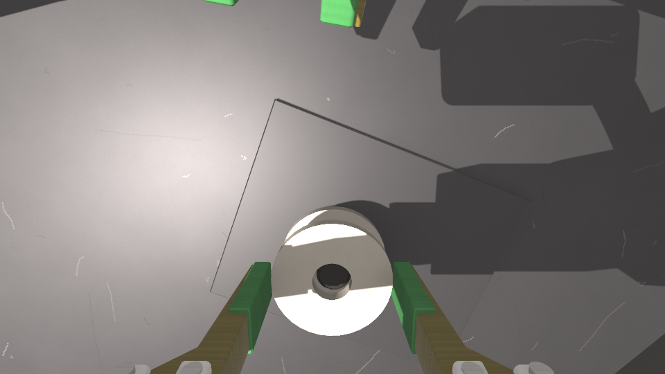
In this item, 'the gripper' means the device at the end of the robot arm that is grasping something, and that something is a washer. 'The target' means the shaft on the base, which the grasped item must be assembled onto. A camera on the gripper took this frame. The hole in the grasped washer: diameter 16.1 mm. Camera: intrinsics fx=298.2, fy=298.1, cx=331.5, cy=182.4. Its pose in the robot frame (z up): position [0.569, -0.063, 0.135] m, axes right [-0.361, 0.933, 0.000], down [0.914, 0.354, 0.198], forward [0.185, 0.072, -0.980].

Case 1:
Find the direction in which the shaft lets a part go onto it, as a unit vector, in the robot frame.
[0.00, 0.00, -1.00]
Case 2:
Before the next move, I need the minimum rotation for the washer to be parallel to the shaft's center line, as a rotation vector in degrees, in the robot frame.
[0, 0, 0]
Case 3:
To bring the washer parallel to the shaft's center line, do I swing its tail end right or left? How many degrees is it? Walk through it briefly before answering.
Leading end at (331, 275)
10 mm back along its center line: (331, 288)
If it were straight, that would be at (332, 288)
The difference has a component of 0.0 px left
At about 2.56 px/mm, that's 0.0 / 2.56 = 0.0 mm
Its tail end leans asin(0.0 / 10) = 0° that way
=> 0°
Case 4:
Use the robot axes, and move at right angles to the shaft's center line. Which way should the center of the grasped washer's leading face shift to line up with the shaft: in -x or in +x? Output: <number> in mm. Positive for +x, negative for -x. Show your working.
Move right ≈ 0.8 mm, along [-0.37, 0.93, 0.00]
Move away from the camera ≈ 0.3 mm, along [0.93, 0.37, 0.00]
x: 0.8 × -0.37 + 0.3 × 0.93 = 0.0 mm
=> 0.0
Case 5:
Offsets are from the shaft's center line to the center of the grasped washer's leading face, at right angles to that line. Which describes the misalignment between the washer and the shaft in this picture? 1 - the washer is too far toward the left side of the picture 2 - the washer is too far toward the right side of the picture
1
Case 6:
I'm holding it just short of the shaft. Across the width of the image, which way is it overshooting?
To the left.
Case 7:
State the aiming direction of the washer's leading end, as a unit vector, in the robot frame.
[0.00, 0.00, -1.00]
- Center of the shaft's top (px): (333, 275)
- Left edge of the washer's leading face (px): (273, 275)
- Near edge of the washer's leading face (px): (331, 219)
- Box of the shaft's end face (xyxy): [319, 262, 347, 288]
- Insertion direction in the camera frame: [0.00, -0.20, 0.98]
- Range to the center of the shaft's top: 13.2 cm
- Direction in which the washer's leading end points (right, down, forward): [0.00, -0.19, 0.98]
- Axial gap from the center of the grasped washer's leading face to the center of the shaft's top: 0.3 mm
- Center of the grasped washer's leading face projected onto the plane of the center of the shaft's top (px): (331, 275)
